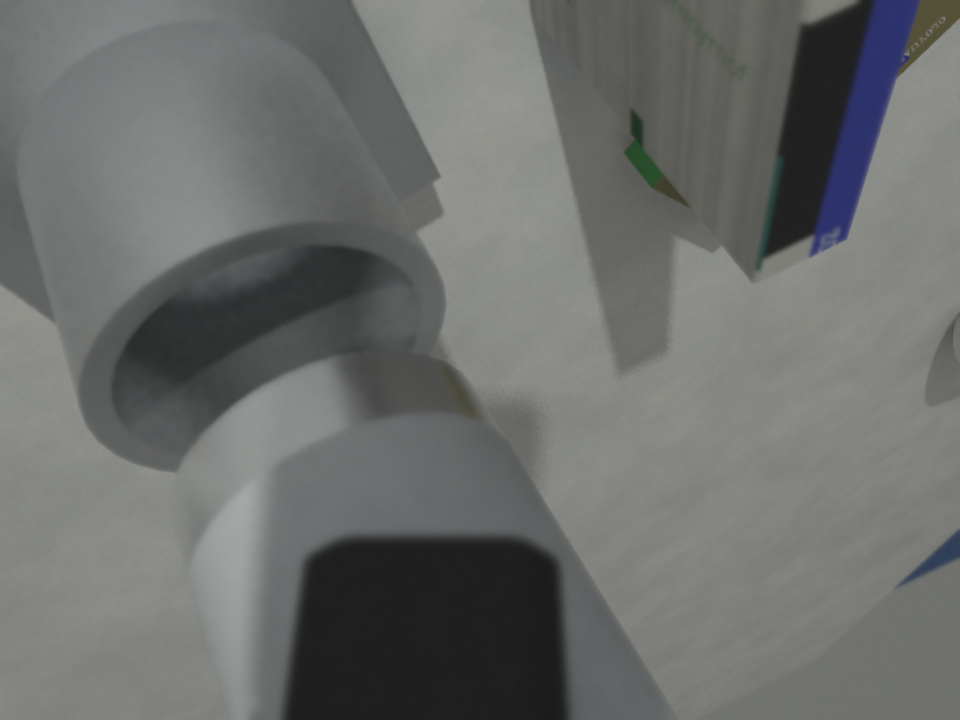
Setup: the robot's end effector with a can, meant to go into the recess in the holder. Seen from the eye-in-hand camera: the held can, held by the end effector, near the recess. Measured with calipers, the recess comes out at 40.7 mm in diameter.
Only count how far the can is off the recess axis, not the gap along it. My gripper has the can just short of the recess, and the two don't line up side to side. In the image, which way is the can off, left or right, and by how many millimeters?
Right, 1.3 mm

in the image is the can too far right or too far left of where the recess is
too far right

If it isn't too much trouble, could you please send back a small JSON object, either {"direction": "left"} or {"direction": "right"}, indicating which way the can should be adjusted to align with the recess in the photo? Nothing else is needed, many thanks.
{"direction": "left"}

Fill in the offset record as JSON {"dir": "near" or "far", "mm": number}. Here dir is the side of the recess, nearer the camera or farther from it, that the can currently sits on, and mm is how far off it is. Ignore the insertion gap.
{"dir": "far", "mm": 1.6}

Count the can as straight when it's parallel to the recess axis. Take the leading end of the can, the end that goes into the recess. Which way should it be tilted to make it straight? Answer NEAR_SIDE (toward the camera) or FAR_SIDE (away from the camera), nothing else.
NEAR_SIDE

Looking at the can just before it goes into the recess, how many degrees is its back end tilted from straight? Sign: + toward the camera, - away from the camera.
+6°

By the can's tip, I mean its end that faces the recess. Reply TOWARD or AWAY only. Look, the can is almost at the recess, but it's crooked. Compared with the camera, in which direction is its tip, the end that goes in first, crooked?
AWAY
